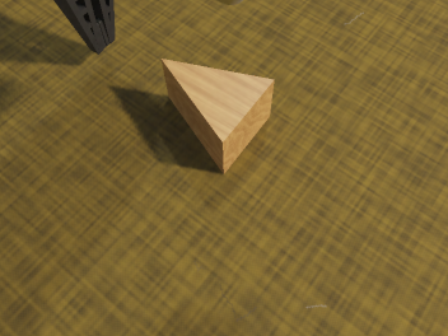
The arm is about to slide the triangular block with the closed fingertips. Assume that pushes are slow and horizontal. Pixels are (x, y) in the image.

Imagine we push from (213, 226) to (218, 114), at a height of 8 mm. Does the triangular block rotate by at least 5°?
Yes
